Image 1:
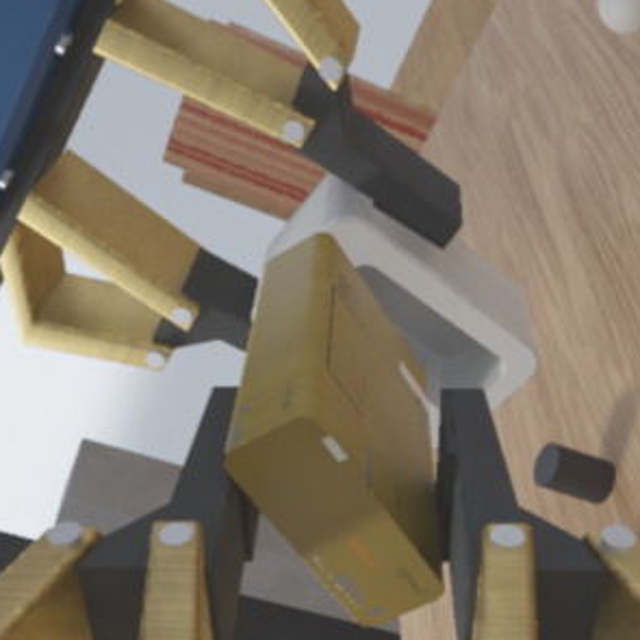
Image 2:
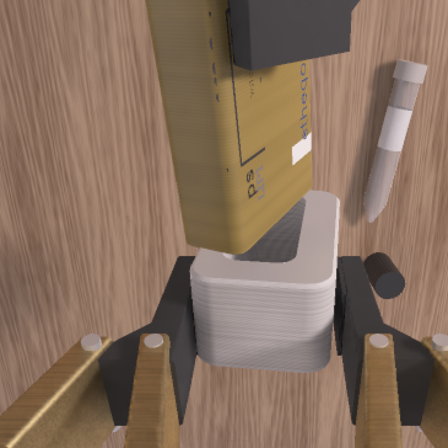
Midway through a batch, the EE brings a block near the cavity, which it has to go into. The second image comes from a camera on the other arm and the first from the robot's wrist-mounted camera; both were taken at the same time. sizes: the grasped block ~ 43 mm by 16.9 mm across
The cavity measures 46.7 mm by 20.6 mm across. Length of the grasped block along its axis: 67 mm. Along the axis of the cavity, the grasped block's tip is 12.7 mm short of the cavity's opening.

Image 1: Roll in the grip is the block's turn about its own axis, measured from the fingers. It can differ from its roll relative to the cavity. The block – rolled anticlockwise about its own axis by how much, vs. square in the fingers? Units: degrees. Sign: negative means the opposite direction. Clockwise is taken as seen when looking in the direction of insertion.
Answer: 31.6
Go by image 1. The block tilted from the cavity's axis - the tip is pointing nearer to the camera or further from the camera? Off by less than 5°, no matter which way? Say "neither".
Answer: neither
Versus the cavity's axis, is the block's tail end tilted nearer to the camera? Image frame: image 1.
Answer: yes
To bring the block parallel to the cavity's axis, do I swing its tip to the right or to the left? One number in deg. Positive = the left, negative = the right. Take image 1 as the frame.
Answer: -0.4
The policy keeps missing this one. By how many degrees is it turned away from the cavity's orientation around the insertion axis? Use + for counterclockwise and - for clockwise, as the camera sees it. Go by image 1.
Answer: -19.7°
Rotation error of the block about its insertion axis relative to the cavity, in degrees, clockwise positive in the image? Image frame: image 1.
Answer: +19.7
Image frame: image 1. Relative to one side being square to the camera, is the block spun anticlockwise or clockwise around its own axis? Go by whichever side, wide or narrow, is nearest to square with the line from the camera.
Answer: anticlockwise
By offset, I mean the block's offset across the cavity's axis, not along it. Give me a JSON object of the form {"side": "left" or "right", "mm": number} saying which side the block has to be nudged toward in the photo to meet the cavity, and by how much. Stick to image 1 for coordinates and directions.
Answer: {"side": "right", "mm": 14.2}
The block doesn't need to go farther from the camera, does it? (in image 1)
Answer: Yes, it does.
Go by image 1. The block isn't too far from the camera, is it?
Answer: No, it isn't.
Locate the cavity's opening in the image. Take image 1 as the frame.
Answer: [411, 343]
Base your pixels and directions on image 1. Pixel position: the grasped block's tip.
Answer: [348, 325]
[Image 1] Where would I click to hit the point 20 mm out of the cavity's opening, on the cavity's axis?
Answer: [413, 394]
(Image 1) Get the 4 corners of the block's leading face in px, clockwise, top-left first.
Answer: [258, 265], [327, 225], [431, 381], [366, 413]
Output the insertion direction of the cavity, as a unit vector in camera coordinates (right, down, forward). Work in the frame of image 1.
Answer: [0.01, -0.62, 0.79]
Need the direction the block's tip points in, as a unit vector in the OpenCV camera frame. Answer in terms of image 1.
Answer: [0.00, -0.56, 0.83]
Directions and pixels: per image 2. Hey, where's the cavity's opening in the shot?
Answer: [268, 223]
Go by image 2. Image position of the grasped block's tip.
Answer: [254, 211]
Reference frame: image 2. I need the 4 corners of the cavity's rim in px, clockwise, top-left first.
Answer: [247, 192], [307, 195], [294, 264], [219, 259]
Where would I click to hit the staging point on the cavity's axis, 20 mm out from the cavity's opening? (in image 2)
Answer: [267, 160]
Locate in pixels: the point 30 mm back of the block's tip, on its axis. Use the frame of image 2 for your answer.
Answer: [243, 95]
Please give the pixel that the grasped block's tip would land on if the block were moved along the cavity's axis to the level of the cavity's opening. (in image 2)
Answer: [255, 254]
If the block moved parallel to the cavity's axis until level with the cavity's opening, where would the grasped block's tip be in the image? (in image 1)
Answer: [349, 295]
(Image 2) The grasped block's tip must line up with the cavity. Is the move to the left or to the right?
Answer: right
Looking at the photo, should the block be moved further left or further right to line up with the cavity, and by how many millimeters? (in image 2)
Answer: Further right, 3.9 mm
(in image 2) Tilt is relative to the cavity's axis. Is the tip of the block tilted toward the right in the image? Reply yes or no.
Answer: yes
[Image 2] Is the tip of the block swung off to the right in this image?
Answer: Yes.
